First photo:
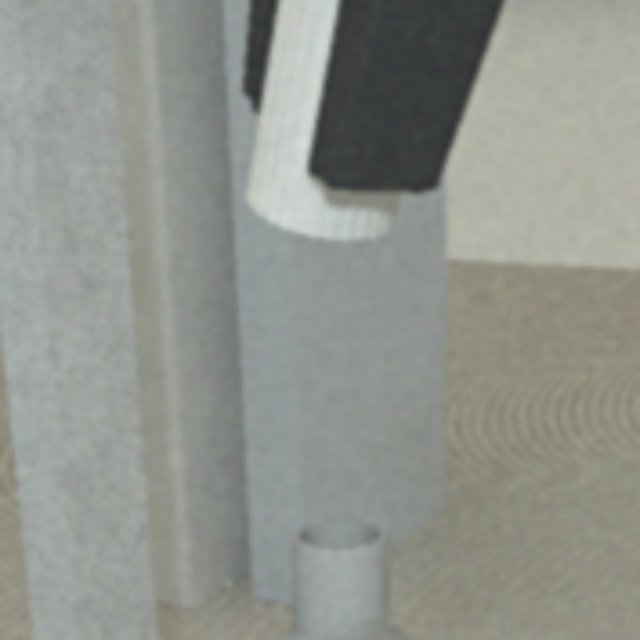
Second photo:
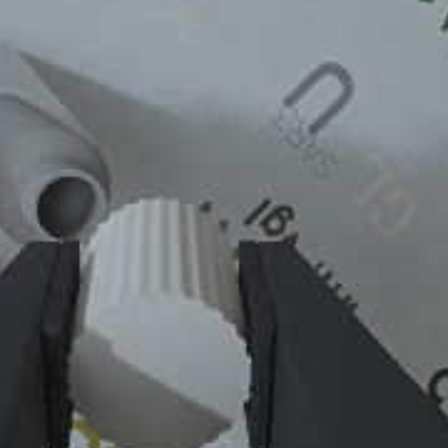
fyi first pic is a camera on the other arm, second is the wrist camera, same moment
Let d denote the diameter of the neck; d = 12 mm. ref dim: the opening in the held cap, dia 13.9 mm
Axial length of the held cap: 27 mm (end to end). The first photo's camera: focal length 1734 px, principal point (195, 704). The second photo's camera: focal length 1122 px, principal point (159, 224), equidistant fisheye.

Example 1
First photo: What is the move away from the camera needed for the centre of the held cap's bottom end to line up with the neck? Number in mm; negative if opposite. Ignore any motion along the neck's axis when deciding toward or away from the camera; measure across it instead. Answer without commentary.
-2.9
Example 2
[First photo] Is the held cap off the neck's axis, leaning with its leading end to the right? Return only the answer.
No
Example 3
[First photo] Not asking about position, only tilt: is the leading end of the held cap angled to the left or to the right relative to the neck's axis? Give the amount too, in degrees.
13° left
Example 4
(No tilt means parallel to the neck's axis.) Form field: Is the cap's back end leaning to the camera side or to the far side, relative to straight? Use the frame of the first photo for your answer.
The back end leans 12° to the camera side.
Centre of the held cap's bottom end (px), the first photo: (320, 208)
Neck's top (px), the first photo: (339, 534)
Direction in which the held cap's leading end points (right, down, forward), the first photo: [-0.15, 0.79, 0.60]
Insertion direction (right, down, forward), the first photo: [0.06, 0.90, 0.42]
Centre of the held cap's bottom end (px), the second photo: (159, 269)
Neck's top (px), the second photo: (69, 208)
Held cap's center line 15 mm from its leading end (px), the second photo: (159, 324)
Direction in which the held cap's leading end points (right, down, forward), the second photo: [0.00, -0.34, 0.94]
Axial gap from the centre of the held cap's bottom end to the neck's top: 39.0 mm
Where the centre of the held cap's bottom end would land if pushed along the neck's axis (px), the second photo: (90, 207)
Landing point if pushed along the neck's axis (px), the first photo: (329, 527)
